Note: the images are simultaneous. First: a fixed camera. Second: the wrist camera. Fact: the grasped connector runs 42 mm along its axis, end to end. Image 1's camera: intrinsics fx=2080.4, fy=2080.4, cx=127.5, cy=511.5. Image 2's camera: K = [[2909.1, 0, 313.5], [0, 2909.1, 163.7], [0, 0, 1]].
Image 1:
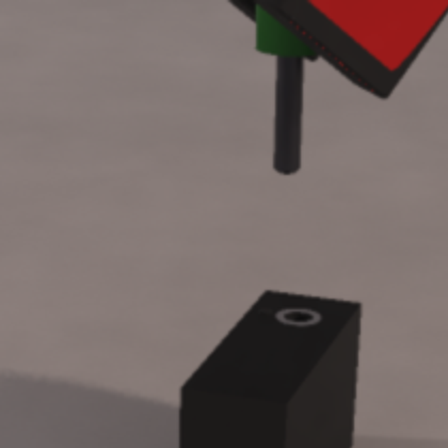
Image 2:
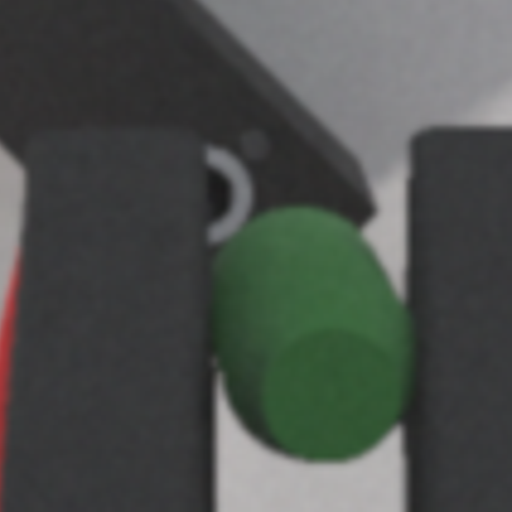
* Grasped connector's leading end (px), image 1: (286, 171)
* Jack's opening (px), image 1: (298, 317)
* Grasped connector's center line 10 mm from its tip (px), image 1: (288, 104)
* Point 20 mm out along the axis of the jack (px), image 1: (305, 187)
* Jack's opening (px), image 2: (202, 195)
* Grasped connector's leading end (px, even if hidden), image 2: (277, 240)
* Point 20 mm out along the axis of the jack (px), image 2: (204, 247)
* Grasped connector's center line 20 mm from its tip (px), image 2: (299, 304)
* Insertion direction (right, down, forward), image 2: [-0.04, -0.15, 0.99]
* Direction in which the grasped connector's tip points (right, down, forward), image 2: [-0.07, -0.15, 0.99]
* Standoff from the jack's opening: 21.2 mm
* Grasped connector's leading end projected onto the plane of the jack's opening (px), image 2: (267, 186)
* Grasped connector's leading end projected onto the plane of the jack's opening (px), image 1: (280, 307)
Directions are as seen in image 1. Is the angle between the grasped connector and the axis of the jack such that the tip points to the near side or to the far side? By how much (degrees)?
1 deg to the near side
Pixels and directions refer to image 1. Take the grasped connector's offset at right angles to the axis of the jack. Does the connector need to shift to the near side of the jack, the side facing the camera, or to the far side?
near
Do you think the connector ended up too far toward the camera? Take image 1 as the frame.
No
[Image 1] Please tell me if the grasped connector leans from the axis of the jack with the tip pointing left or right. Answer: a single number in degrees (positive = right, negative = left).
1
